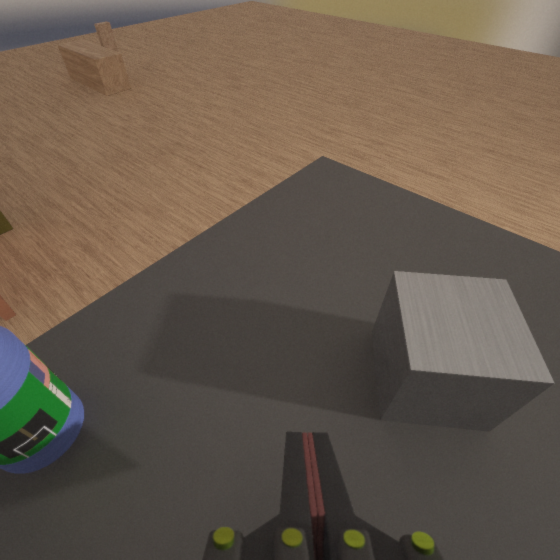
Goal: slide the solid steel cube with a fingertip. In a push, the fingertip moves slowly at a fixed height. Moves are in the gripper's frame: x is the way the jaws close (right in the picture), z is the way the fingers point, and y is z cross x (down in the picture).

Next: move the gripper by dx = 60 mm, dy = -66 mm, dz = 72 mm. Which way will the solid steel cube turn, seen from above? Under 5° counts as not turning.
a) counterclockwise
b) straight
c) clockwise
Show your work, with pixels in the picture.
The push goes from (306, 457) to (408, 269).
In the picture, it goes mostly up.
The center of mass is at (441, 351). Projected to the push's height, it's at (452, 335).
The push's line passes left of the center of mass.
Pushing up, left of the center of mass, turns it clockwise.
Answer: c

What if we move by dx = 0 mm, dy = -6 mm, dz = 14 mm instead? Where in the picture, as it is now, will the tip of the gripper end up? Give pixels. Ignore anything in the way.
(304, 423)

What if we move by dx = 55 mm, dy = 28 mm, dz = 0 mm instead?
(452, 531)

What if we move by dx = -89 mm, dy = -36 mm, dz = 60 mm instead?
(133, 321)

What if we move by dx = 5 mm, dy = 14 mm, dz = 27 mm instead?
(311, 450)

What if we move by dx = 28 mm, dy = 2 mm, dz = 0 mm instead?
(383, 465)
